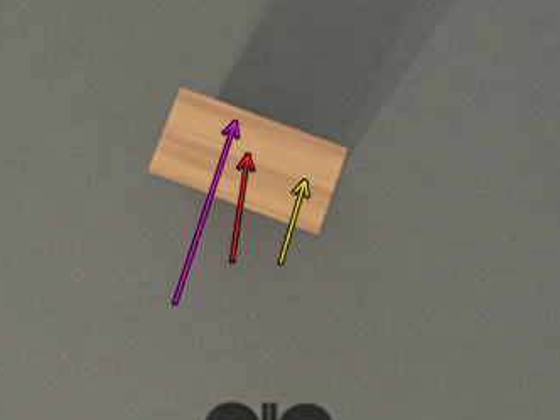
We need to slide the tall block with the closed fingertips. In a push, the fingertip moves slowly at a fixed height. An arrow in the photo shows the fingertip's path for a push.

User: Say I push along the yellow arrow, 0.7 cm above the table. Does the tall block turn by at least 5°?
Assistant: Yes
